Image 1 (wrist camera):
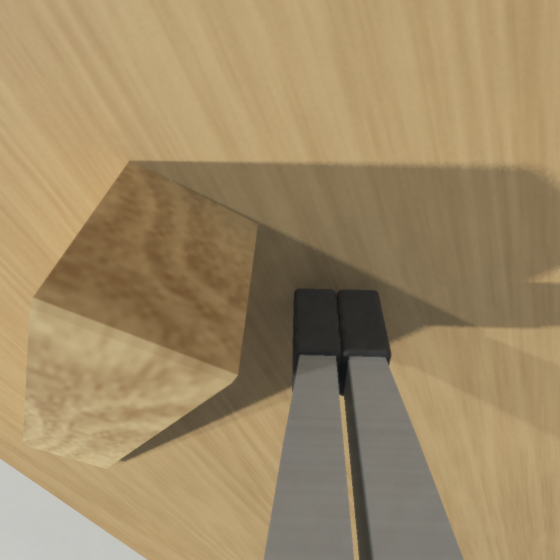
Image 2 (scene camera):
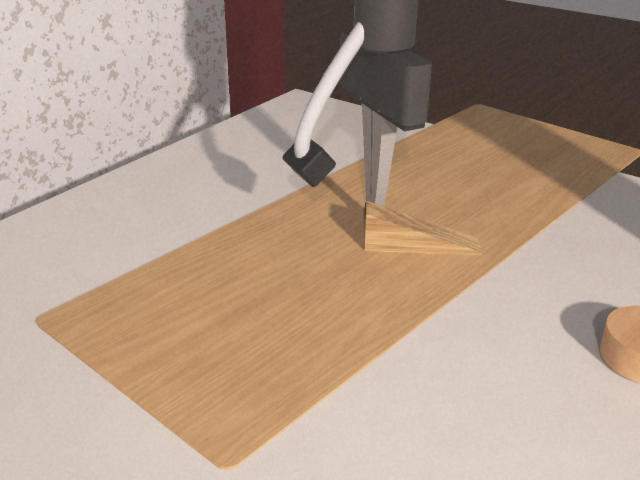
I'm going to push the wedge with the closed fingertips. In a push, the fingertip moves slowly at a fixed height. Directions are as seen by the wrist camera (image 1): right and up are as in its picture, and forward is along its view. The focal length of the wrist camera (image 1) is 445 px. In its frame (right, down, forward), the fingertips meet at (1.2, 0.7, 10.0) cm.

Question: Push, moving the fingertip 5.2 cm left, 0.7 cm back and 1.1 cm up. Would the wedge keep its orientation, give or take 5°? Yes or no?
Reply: No
